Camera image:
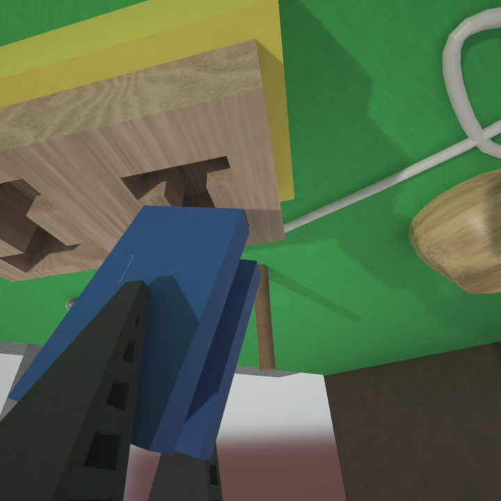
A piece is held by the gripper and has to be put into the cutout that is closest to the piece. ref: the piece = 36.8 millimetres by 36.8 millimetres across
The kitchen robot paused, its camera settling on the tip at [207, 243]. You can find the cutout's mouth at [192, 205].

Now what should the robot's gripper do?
Swing the piece's back end 18 degrees right, pivoting on its tip. Move the piece 6.4 mm left and 5.6 mm towards the camera. Then guide it straight in.
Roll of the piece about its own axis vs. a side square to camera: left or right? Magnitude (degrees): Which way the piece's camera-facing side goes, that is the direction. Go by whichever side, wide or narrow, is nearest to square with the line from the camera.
33 degrees left
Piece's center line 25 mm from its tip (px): [180, 301]
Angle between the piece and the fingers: 16 degrees
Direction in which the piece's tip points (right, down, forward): [0.26, -0.77, 0.58]
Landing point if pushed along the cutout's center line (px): [208, 216]
